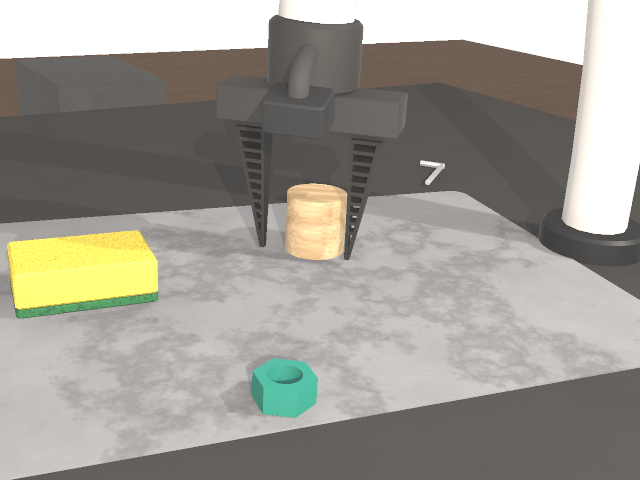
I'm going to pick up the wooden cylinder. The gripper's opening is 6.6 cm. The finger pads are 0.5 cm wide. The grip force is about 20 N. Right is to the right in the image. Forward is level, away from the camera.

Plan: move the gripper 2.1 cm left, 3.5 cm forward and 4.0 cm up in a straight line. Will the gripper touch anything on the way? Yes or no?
Yes
